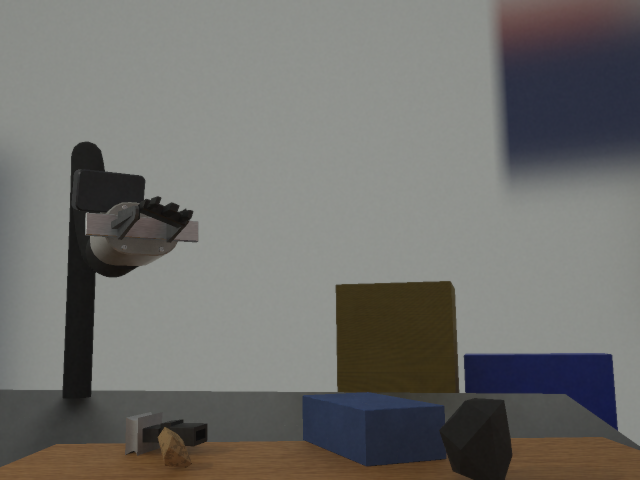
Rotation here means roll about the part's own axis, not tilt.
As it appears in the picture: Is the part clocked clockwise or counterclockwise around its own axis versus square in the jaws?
clockwise

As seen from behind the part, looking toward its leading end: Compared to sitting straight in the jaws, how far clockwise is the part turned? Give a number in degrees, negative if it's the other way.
-18
